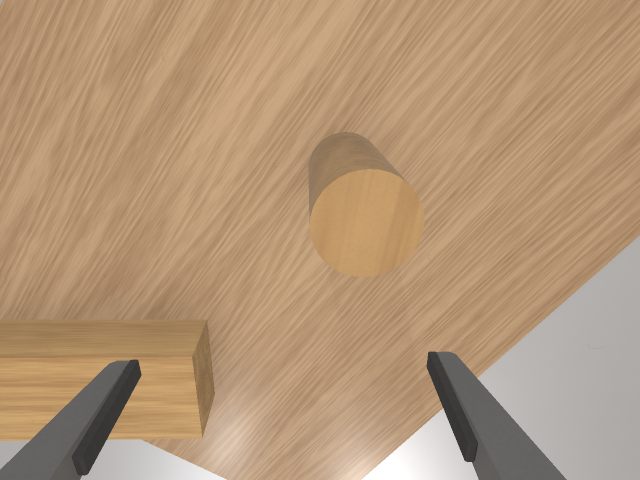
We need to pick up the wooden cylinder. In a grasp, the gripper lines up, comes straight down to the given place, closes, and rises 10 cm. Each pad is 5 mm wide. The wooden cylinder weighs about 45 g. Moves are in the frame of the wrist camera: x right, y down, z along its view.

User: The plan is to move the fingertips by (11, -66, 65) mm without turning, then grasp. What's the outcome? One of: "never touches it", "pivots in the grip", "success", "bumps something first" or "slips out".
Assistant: slips out

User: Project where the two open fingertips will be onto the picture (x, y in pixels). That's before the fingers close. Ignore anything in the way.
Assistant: (242, 148) and (412, 145)

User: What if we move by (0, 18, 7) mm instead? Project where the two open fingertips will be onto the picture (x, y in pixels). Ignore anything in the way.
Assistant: (153, 428) and (419, 420)

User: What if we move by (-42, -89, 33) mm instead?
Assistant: (54, 53) and (269, 51)
